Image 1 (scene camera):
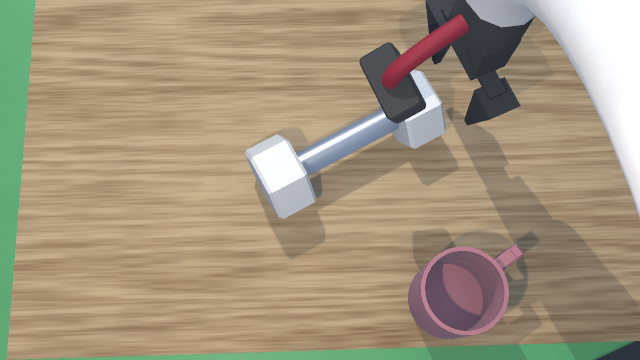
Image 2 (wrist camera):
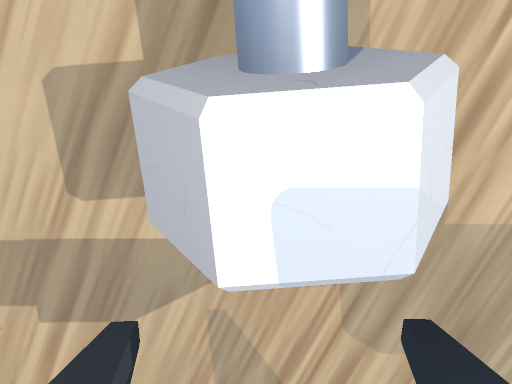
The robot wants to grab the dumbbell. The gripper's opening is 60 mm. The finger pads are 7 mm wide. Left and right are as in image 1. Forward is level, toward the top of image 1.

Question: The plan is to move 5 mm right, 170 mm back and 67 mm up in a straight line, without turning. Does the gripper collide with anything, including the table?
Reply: No
